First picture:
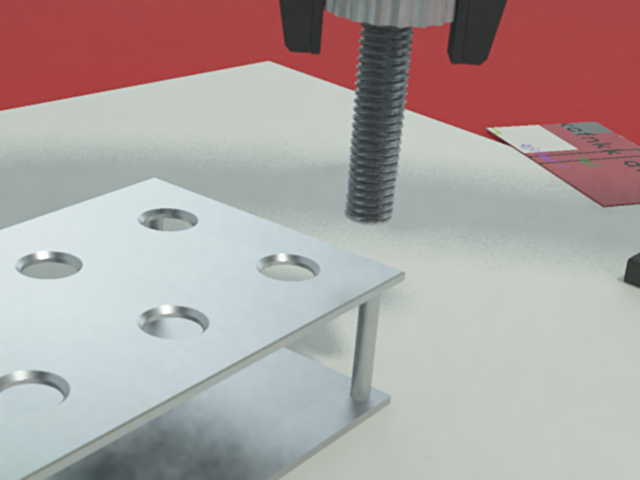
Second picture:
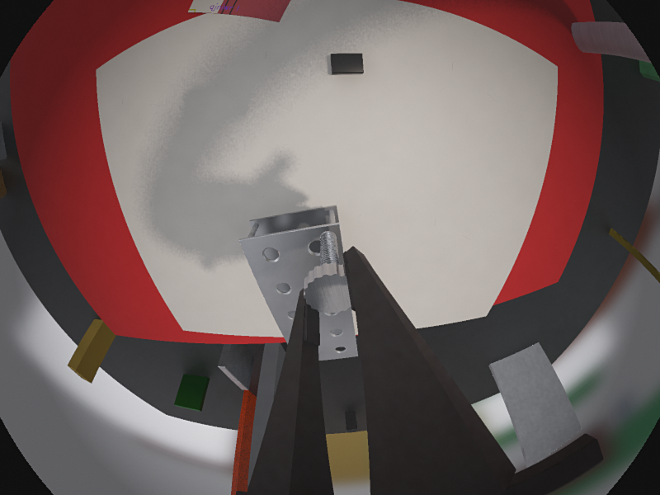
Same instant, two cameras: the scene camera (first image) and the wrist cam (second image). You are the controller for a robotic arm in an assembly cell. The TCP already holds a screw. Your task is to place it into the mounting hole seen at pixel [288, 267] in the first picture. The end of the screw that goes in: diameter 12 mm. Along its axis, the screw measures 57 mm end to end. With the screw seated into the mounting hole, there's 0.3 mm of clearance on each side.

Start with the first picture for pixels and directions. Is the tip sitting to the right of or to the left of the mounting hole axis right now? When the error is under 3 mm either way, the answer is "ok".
right
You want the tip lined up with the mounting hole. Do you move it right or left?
left
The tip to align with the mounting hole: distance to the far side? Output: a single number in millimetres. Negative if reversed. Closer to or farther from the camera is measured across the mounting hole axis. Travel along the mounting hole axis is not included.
-6
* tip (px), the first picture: [368, 216]
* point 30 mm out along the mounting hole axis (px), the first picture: [297, 145]
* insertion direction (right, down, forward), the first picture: [-0.08, 0.91, 0.40]
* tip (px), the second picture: [328, 237]
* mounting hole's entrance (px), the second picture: [316, 248]
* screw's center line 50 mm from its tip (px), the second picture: [331, 286]
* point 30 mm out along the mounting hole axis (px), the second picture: [316, 272]
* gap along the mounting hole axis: 12 mm
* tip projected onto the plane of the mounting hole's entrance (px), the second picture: [327, 229]
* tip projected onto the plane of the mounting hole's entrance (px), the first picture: [363, 263]
